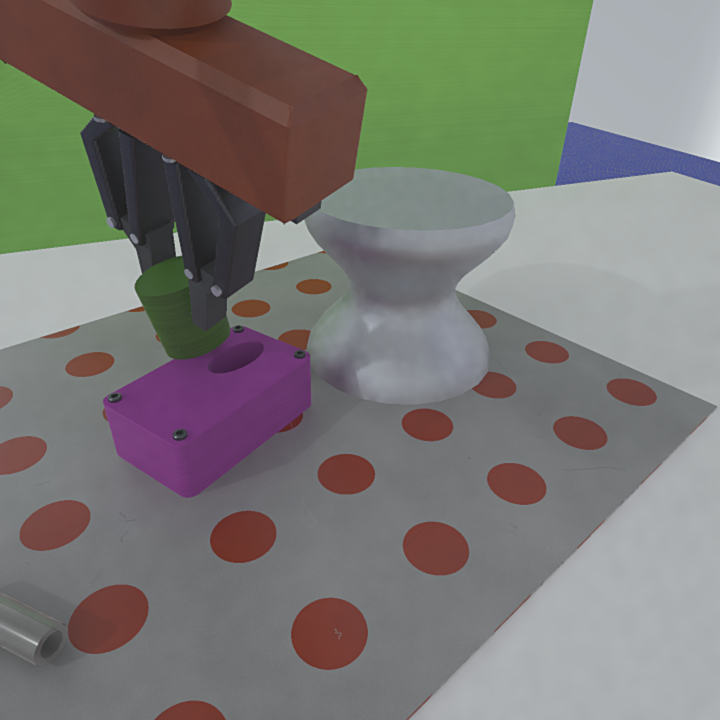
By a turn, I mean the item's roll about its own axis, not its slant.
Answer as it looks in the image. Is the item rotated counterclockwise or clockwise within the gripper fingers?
clockwise
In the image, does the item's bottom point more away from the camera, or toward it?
away
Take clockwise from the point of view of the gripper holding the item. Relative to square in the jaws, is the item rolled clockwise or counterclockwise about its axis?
clockwise
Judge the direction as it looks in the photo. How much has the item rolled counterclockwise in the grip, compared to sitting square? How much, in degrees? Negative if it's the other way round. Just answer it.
-24
